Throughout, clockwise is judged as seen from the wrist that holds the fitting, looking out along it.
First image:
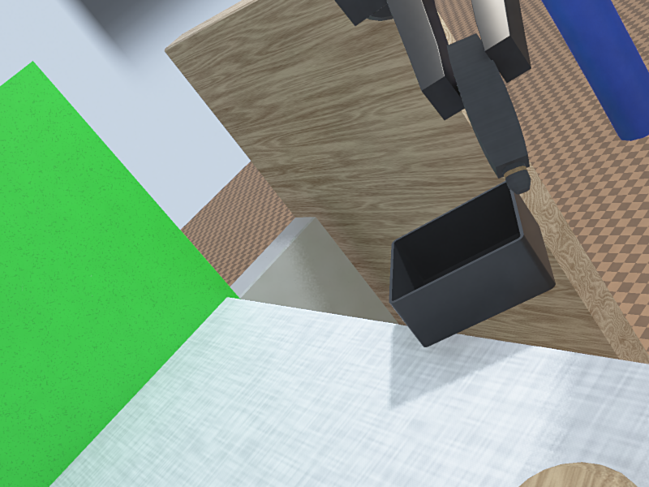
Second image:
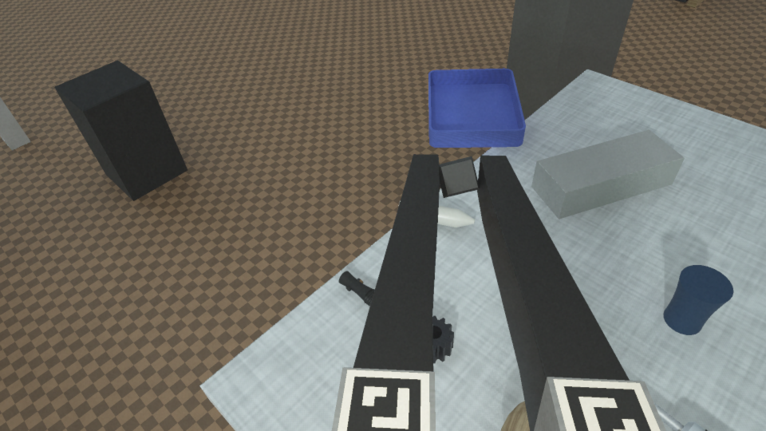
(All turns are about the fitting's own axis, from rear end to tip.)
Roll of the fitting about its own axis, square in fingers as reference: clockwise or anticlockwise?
anticlockwise
